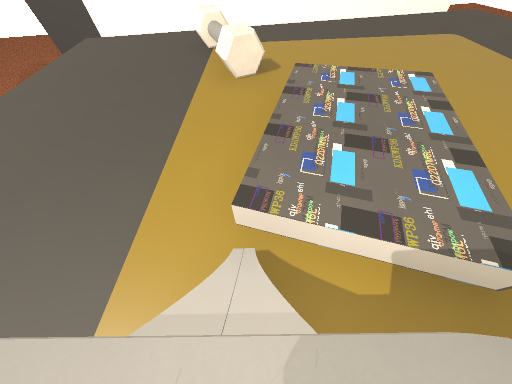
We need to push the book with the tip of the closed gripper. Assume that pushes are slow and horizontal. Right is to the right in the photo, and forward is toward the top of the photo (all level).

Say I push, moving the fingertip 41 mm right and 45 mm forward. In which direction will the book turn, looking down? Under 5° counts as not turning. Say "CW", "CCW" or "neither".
neither

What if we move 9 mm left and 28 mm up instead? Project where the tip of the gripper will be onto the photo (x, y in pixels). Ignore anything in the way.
(219, 234)
